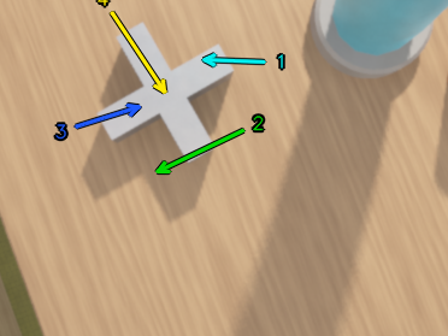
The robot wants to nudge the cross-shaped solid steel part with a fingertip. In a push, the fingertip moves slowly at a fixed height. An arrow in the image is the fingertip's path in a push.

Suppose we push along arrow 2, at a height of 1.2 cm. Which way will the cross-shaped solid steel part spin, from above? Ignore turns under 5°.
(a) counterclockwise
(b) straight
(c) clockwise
c
